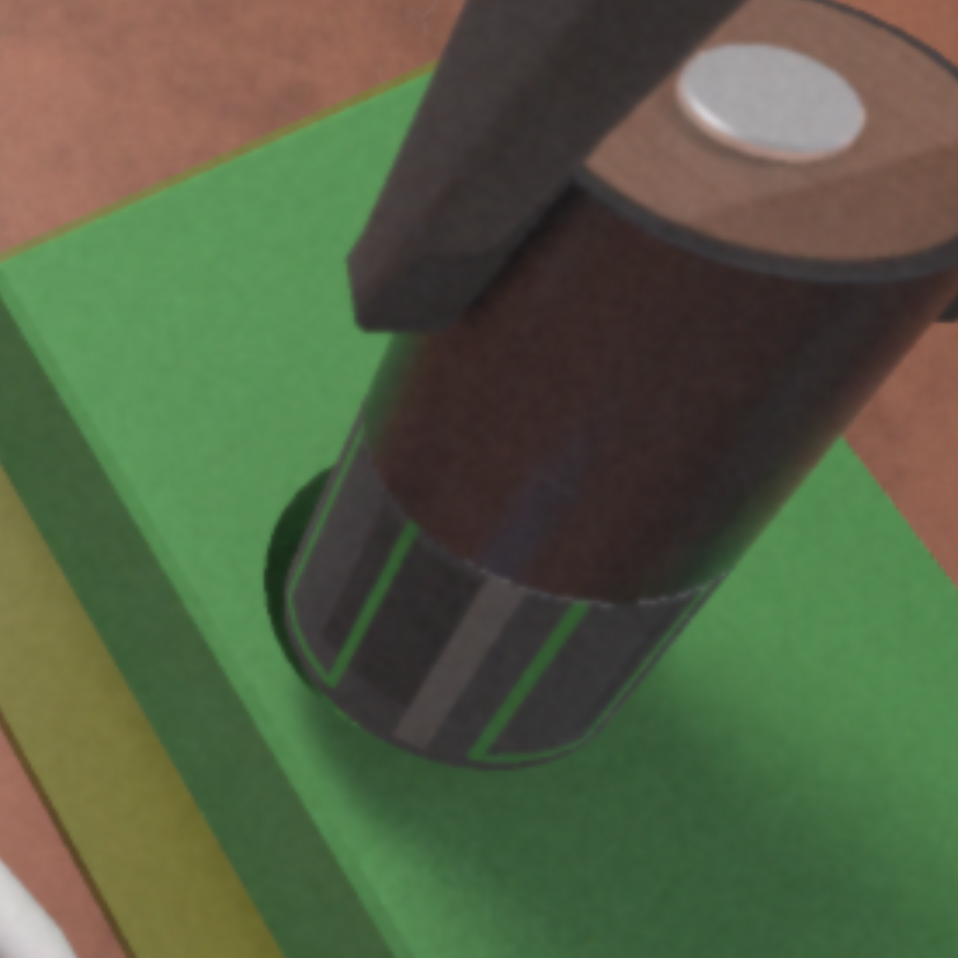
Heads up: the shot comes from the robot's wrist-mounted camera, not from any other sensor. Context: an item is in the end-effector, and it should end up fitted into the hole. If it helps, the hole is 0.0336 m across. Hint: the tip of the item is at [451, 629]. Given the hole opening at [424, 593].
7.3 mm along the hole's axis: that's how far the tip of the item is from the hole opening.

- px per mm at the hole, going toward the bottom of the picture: 9.1
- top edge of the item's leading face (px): [413, 501]

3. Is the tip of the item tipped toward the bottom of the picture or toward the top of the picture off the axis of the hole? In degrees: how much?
17.6° down

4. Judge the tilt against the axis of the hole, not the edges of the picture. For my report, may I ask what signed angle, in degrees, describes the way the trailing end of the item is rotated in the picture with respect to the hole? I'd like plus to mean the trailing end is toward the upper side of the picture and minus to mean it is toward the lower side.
+17.6°

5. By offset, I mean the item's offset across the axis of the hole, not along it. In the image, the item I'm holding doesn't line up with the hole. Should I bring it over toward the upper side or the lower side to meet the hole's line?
upper

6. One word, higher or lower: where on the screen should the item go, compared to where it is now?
higher

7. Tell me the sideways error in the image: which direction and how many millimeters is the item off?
Left, 1 mm

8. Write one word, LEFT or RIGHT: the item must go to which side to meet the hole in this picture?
RIGHT
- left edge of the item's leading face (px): [285, 628]
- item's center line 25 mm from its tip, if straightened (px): [569, 539]
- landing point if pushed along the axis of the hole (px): [422, 650]
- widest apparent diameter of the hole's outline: 332 px
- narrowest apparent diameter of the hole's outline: 289 px
